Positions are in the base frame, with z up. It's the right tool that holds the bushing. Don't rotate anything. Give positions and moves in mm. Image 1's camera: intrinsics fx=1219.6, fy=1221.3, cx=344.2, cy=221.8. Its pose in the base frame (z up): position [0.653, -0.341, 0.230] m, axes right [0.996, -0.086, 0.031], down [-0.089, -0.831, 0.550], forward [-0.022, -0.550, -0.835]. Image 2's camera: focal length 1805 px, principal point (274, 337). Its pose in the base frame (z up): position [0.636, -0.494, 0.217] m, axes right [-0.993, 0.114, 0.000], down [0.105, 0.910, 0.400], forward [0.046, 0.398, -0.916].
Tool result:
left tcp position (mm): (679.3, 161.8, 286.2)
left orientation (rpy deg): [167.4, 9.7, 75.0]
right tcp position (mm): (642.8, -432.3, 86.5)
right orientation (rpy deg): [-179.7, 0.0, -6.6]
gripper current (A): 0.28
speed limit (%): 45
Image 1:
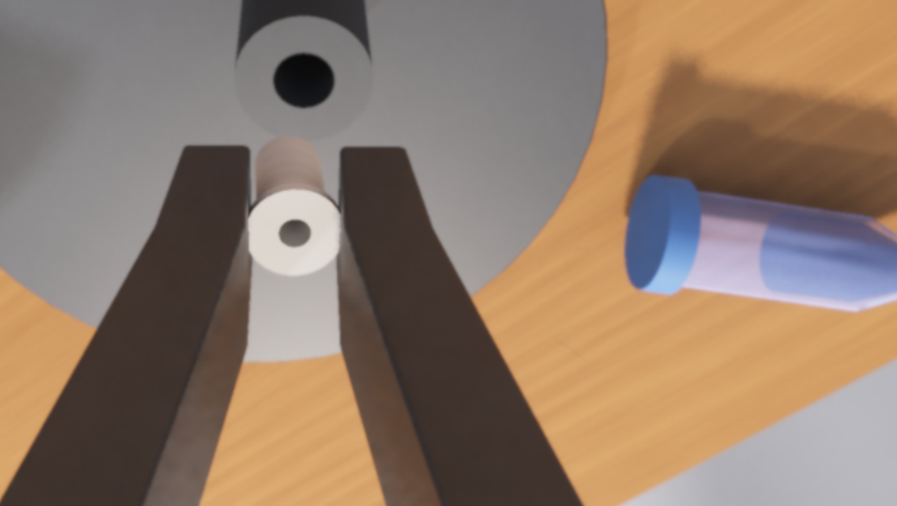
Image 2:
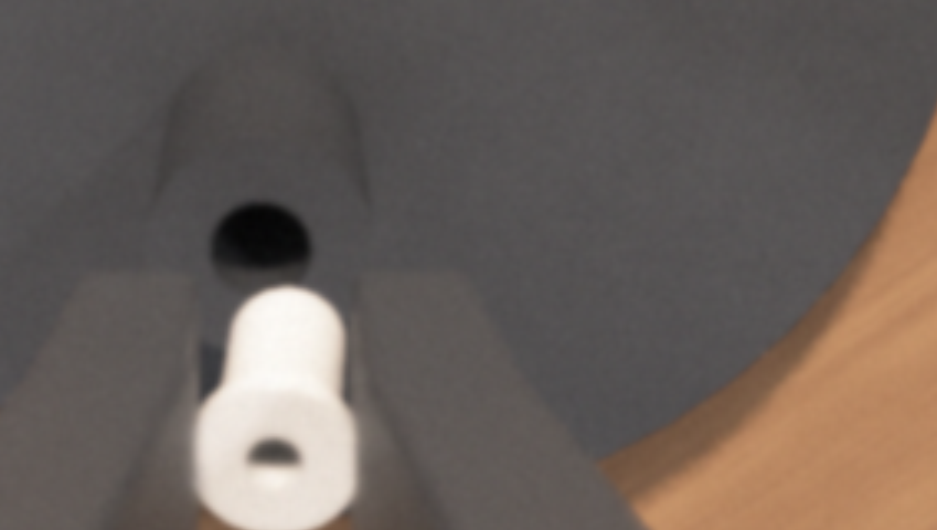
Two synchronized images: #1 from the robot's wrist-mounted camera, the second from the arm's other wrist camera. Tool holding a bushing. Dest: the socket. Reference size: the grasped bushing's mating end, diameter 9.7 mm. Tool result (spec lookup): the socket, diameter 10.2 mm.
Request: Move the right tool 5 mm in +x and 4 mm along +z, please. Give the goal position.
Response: (647.8, -432.3, 90.5)
